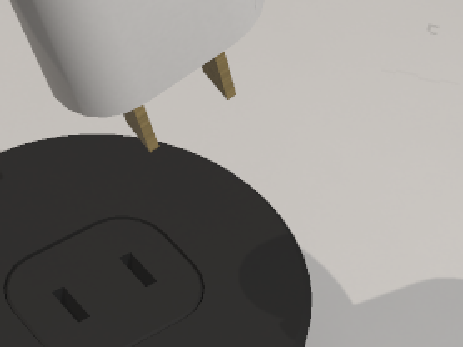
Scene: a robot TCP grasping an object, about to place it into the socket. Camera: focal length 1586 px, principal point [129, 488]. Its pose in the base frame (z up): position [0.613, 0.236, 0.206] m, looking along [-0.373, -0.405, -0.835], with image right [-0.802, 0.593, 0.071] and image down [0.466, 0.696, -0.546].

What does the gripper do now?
Tilt the object's top 16° right and 12° to the far side, pivoting on its tip. Roll it 6° counterclockwise, as seen from its top. Move the object 8.3 mm left and 4.6 mm to the near side. Then push it straight in.
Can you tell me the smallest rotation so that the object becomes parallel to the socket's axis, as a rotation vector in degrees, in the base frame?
[-2, -20, 0]
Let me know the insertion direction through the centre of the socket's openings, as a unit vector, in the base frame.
[0.00, 0.00, -1.00]
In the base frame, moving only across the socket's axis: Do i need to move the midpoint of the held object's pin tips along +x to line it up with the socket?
Yes
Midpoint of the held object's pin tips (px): [181, 110]
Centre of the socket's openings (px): [104, 286]
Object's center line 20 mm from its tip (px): [149, 16]
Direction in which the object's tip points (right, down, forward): [0.23, 0.37, 0.90]
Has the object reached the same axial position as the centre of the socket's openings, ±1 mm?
No
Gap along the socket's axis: 33.1 mm
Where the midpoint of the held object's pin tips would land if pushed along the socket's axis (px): [160, 270]
